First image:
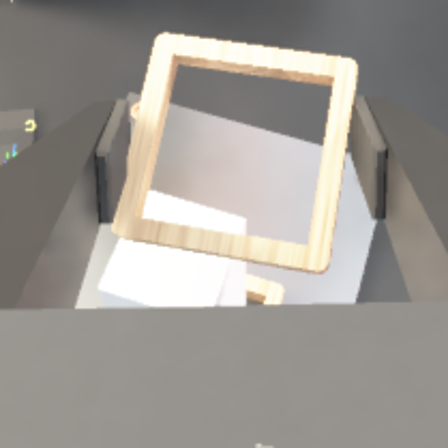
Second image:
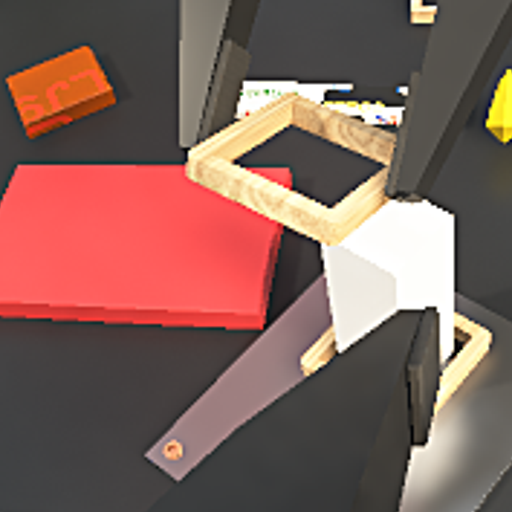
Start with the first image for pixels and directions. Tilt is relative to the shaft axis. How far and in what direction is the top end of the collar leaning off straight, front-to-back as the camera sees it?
15° toward the camera

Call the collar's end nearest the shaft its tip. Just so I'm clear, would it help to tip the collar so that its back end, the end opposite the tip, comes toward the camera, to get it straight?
No

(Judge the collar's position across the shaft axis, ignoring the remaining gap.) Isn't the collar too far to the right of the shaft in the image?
Yes

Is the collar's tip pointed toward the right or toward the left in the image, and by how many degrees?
Toward the right, 8°

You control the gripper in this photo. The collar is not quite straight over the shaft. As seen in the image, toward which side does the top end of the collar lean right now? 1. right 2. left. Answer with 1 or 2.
2

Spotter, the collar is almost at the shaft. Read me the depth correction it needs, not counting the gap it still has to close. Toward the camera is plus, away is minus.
+8 mm

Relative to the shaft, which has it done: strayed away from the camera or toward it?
away

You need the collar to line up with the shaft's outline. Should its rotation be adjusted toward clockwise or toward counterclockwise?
It should be adjusted toward clockwise.

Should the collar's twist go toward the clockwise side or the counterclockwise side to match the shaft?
clockwise

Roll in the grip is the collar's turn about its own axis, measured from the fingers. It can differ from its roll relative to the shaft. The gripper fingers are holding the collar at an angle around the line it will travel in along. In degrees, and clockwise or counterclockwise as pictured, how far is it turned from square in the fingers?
12 degrees, clockwise

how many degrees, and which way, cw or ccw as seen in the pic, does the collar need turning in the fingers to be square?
12° ccw

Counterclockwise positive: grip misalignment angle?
-12°
